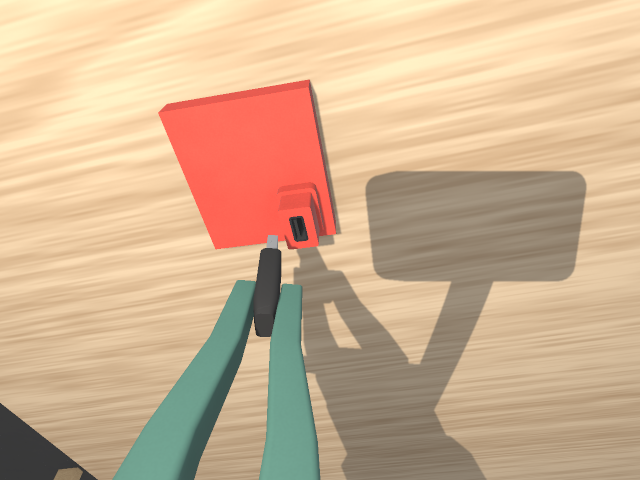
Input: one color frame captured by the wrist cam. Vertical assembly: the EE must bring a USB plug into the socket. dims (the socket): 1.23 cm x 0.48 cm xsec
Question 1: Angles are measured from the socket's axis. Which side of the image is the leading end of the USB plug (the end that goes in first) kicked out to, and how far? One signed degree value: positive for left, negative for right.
3°
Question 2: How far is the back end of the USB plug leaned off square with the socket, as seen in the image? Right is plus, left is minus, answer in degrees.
3°
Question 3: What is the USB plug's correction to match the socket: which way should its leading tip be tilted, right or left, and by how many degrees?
Right, 3 degrees
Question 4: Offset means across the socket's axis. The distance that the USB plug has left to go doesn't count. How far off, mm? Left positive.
10.4 mm
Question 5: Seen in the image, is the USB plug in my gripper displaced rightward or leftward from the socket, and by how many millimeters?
Leftward, 10.4 mm
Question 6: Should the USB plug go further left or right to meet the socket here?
right
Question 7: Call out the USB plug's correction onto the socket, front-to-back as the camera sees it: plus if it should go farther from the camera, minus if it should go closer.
-4.4 mm
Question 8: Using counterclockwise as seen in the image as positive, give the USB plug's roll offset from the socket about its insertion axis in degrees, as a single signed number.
-14
